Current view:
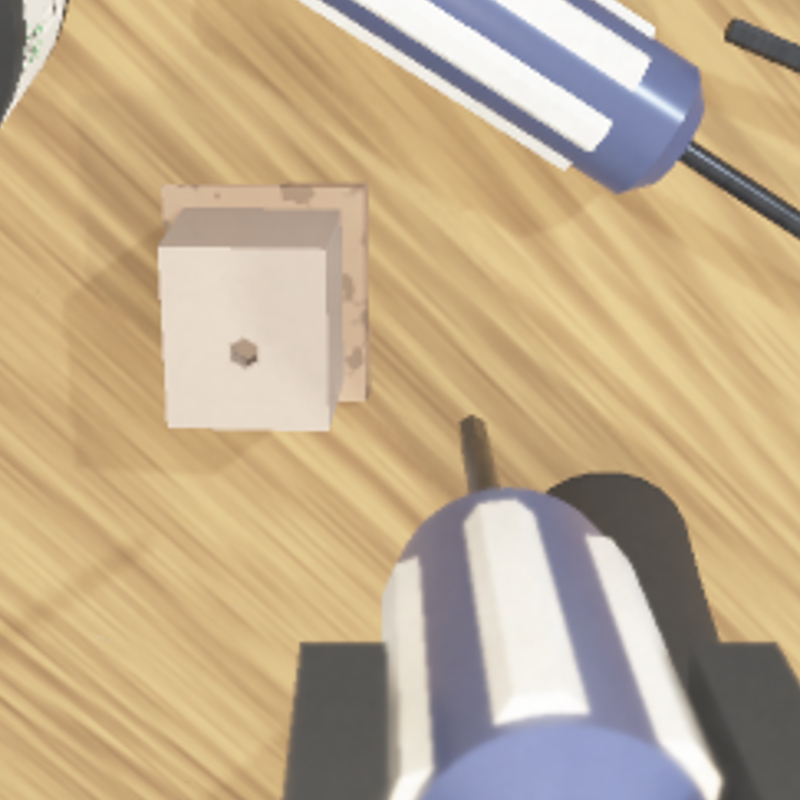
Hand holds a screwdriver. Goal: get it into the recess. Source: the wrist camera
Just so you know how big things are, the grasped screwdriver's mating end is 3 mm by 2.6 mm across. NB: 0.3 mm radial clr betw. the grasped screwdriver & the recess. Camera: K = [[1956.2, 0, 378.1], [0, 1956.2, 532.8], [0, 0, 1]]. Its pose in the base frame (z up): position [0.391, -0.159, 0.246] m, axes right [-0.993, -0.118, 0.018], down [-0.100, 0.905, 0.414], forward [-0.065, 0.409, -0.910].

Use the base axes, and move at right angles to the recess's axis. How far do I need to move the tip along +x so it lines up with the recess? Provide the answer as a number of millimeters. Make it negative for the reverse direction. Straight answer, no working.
28.4

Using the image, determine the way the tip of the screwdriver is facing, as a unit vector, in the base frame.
[-0.03, 0.14, -0.99]

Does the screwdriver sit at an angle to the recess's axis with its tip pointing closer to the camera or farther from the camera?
farther

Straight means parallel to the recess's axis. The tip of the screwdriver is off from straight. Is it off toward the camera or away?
away

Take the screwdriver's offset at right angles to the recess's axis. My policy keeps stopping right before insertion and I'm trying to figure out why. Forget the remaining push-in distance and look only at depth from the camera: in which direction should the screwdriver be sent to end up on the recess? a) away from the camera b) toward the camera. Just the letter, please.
a

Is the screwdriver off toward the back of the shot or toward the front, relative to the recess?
Toward the front

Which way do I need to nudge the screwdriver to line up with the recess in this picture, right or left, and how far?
Left, 27.2 mm

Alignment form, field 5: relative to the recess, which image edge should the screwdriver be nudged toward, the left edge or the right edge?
Left edge

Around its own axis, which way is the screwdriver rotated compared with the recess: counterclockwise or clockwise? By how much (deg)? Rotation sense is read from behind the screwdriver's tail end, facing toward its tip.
Hard to tell from this view: probably between 13 degrees clockwise and 21 degrees counterclockwise. I'd look again from closer, or from another side.

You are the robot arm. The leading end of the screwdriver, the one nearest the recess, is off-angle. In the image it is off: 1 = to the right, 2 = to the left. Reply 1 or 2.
2

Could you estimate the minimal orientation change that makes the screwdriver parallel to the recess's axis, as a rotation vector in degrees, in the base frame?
[-9, 4, 1]

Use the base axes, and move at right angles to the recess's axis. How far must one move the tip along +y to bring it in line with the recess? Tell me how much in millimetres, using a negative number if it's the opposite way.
6.7
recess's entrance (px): (243, 354)
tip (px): (471, 428)
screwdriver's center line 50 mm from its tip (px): (500, 569)
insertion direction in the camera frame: [0.09, -0.41, 0.91]
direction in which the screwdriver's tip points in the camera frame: [0.00, -0.28, 0.96]
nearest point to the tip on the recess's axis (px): (200, 448)
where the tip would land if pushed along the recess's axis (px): (482, 335)
